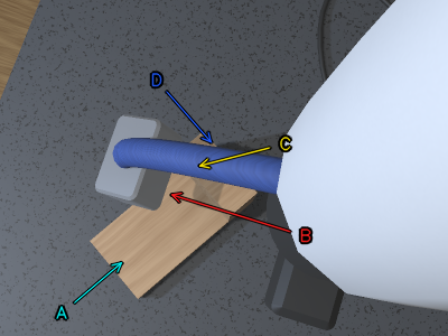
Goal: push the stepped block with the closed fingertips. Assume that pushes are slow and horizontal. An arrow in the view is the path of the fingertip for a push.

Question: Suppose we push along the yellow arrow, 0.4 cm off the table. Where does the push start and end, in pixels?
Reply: From [269, 147] to [200, 165]

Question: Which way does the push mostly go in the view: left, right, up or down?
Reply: left

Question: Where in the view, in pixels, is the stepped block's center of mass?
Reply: [190, 203]

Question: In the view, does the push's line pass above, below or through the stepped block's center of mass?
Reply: Above it

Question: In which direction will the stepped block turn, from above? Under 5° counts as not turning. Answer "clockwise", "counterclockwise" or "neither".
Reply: counterclockwise
